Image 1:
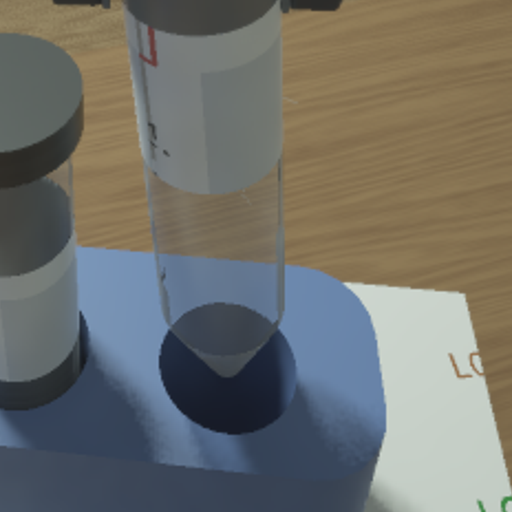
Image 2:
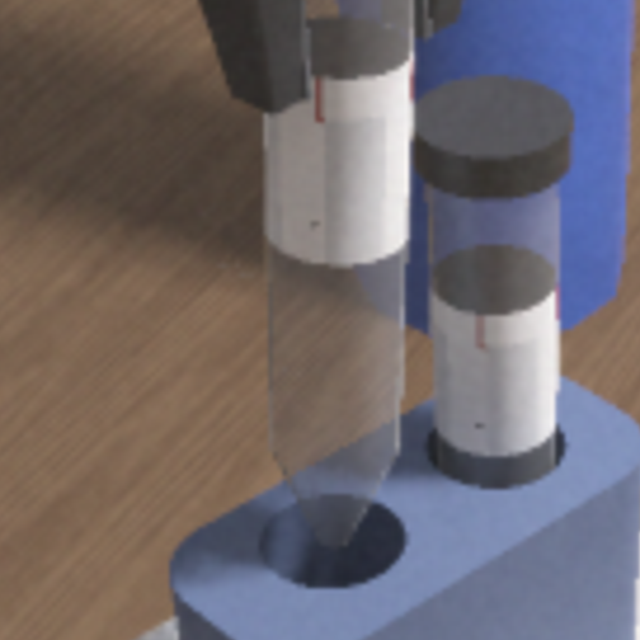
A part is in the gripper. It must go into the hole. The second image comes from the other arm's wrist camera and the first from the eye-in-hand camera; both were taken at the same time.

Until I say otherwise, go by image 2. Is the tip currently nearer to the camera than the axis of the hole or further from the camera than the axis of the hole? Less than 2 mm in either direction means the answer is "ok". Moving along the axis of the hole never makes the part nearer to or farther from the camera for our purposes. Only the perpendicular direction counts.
ok
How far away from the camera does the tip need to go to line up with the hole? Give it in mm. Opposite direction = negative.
-0.1
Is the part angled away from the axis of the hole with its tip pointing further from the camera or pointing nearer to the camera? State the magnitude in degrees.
Nearer, 3.5 deg
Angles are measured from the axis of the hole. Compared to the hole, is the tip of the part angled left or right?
Left.
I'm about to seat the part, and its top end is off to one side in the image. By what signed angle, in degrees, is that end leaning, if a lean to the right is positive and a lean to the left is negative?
4.4°
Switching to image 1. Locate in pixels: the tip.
(226, 363)
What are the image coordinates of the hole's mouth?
(227, 364)
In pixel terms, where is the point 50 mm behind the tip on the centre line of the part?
(212, 154)
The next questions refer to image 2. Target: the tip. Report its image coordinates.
(333, 538)
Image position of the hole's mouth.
(332, 540)
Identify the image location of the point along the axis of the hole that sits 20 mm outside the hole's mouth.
(324, 438)
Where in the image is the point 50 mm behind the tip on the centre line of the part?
(336, 251)
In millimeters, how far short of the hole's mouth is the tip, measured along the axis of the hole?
0.4 mm
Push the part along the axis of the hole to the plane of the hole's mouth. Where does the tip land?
(333, 540)
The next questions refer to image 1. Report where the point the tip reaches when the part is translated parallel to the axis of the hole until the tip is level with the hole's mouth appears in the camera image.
(226, 364)
